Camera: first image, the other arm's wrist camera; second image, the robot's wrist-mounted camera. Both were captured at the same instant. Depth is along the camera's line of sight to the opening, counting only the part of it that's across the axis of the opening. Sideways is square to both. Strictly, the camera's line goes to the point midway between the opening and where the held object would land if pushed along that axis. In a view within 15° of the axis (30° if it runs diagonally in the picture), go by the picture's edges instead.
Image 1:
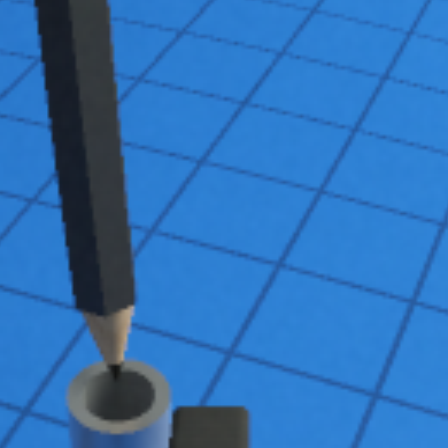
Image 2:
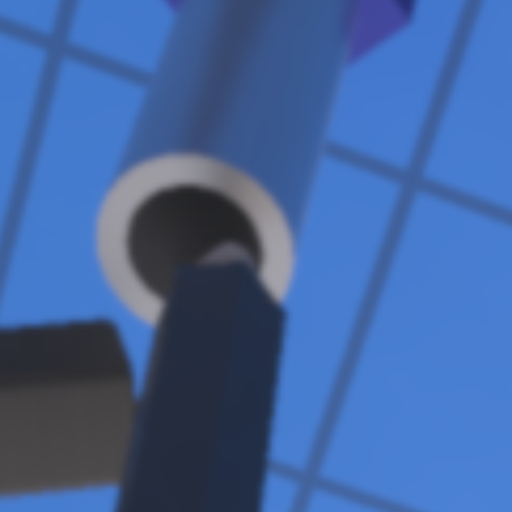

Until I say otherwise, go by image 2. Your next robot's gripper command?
Tilt the held pencil's back end 2° left and 6° away from the camera, pivoting on its leading end. Move the held pencil 2.3 mm left and 1.4 mm away from the camera. Then guide it straight in.
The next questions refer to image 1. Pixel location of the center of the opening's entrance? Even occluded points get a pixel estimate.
(118, 394)
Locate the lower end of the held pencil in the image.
(116, 378)
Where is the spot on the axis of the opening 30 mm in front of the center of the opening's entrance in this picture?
(112, 190)
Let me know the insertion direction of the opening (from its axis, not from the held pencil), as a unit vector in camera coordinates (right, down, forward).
[-0.06, 0.68, 0.73]
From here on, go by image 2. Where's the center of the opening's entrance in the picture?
(194, 249)
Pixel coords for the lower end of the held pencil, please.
(234, 244)
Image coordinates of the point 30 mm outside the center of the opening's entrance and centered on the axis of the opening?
(121, 478)
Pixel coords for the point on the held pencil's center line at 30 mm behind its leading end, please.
(200, 437)
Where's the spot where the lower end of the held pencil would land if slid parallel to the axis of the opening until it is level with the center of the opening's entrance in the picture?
(234, 243)
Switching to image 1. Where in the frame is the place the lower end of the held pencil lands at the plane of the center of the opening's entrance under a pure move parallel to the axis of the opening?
(116, 379)
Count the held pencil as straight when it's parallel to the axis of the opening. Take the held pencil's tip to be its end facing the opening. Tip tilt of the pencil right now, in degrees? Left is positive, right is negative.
-4°
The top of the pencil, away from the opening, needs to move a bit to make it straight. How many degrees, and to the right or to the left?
4° to the right
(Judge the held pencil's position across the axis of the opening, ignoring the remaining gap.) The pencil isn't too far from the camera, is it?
Yes, it is.
